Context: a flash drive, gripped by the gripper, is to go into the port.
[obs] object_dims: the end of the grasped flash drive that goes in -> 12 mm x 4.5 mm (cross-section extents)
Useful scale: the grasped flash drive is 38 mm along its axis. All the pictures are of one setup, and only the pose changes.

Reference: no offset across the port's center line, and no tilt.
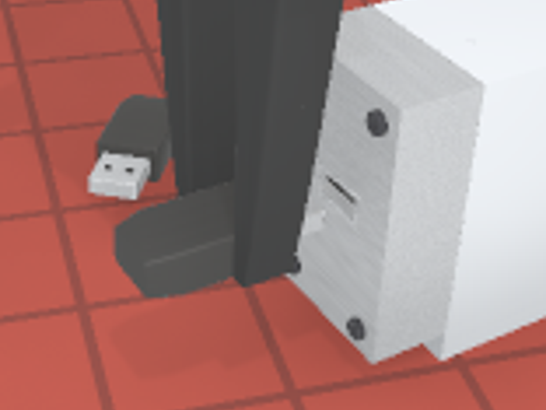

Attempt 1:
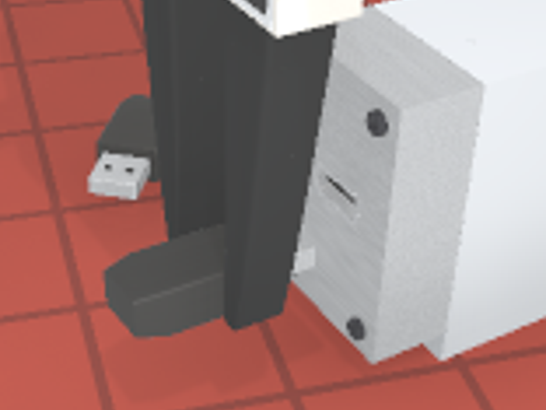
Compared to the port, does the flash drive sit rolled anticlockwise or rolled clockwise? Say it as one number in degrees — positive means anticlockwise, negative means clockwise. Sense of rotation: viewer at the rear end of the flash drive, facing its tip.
+7

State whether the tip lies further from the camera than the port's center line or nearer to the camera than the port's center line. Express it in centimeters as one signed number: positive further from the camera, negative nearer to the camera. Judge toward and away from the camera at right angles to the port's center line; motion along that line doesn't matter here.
+0.3

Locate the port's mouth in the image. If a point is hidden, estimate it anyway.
(336, 194)

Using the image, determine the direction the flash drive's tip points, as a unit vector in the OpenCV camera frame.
[0.85, -0.29, 0.43]

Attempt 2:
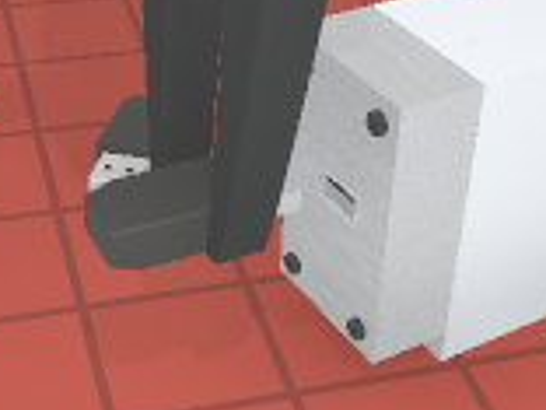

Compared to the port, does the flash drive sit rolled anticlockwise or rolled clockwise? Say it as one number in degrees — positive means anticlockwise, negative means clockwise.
-1

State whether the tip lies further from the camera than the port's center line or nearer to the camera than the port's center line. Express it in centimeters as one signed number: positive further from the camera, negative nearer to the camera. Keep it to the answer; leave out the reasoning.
-0.2

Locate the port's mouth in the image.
(336, 194)

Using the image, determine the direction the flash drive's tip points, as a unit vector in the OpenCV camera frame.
[0.88, -0.25, 0.40]

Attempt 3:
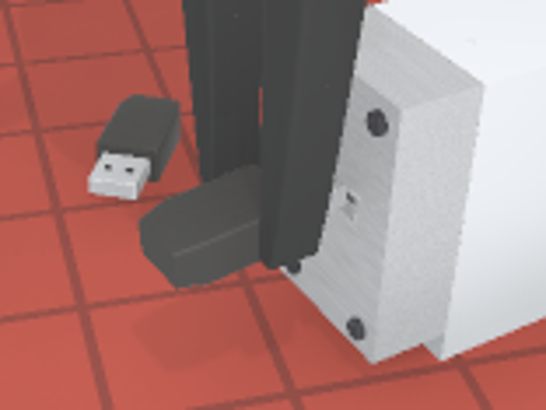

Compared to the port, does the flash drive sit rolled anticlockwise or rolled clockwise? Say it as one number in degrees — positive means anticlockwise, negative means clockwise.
+1

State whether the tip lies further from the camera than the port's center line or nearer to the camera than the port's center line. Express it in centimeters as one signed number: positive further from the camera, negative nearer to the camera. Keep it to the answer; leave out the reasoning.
-0.2

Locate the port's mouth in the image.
(336, 194)

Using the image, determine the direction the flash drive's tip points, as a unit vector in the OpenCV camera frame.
[0.83, -0.37, 0.42]

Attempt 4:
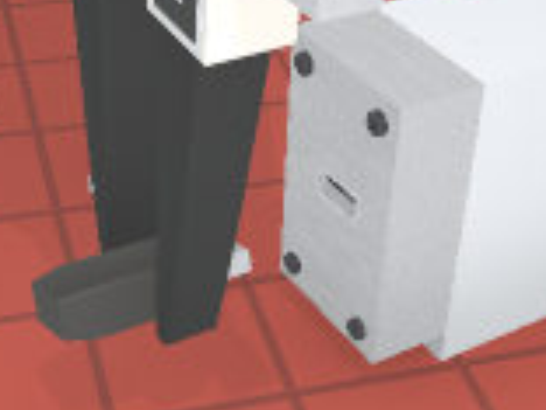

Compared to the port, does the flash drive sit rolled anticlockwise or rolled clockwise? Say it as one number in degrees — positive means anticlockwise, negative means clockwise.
+19

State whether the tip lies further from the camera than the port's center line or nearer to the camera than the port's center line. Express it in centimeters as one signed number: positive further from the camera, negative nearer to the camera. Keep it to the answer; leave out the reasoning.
+0.4

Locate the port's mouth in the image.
(336, 194)

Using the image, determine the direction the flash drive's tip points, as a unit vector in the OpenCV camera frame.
[0.85, -0.27, 0.46]

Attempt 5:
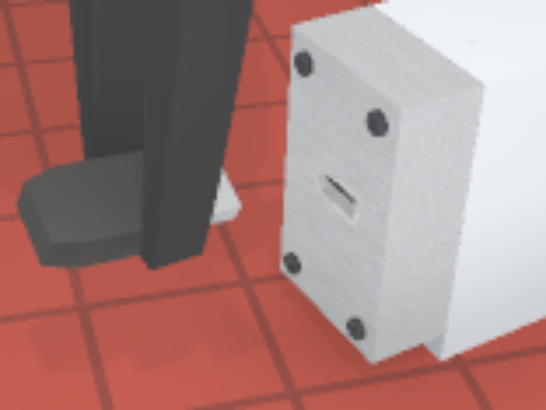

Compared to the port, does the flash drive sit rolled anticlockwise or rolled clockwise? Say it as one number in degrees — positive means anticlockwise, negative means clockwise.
-25

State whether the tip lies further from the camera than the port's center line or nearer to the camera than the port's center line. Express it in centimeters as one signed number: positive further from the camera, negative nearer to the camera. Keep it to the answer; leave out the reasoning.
-0.1

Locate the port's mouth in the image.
(336, 194)

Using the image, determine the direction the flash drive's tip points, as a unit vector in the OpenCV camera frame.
[0.83, -0.20, 0.52]

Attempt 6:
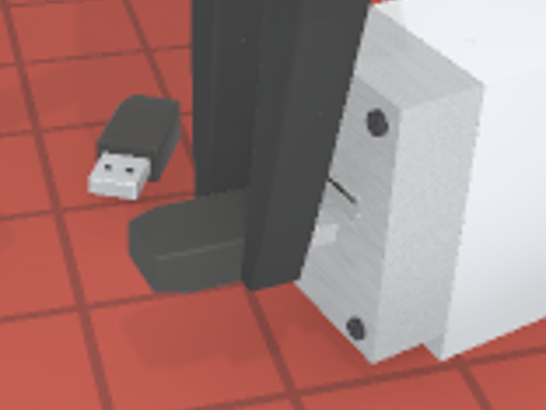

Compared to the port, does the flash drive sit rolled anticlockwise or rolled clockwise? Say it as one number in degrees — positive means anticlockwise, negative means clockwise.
0

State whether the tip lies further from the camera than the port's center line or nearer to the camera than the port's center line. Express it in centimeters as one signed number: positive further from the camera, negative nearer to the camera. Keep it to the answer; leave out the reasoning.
+0.3

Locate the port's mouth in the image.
(336, 194)

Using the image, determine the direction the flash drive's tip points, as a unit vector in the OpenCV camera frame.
[0.88, -0.20, 0.42]

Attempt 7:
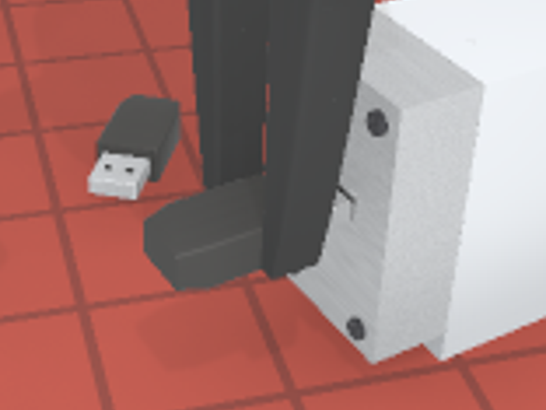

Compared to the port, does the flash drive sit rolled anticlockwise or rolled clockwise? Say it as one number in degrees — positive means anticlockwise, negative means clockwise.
0

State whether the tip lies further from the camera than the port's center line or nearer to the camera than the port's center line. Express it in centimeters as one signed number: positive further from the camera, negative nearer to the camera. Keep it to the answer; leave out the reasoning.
0.0

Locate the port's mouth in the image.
(336, 194)

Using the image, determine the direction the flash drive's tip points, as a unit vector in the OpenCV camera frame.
[0.85, -0.31, 0.44]
